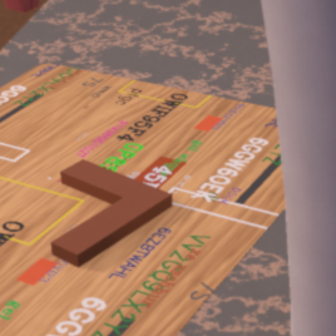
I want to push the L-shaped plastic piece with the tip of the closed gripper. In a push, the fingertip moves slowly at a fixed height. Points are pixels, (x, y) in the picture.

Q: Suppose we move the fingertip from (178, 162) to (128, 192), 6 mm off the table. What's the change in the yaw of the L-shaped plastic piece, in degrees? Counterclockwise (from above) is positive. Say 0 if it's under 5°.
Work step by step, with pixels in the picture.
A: In the picture, it goes mostly left.
The center of mass is at (109, 206).
The push's line passes through the center of mass.
Pushing left, through the center of mass, slides it with almost no turn.
Answer: 0
